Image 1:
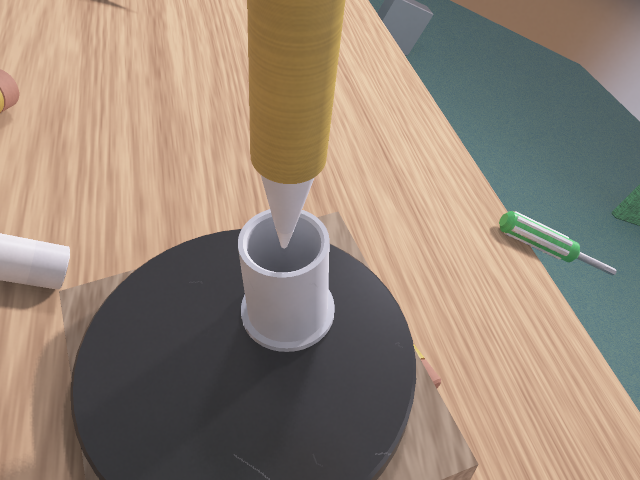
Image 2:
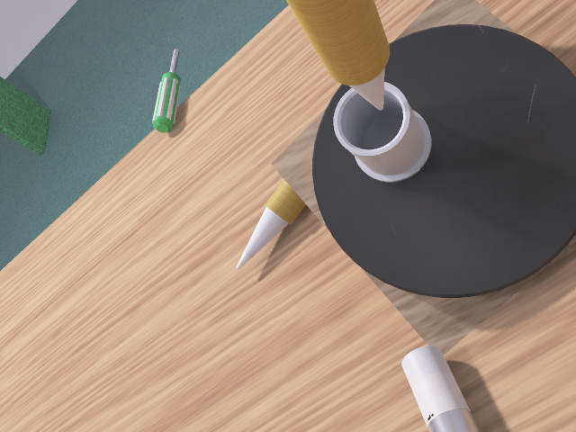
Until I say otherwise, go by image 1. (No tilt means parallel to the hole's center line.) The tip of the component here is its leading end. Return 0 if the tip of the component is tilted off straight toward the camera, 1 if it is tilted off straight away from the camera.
1
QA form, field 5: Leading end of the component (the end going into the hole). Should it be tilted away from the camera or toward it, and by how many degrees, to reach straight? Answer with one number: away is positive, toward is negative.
-4.3°
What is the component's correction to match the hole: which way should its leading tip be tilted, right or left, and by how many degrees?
Right, 3.6 degrees
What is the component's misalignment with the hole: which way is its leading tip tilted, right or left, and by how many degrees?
Left, 3.6 degrees
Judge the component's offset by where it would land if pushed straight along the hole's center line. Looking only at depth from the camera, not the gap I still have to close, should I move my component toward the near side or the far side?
Toward the far side.
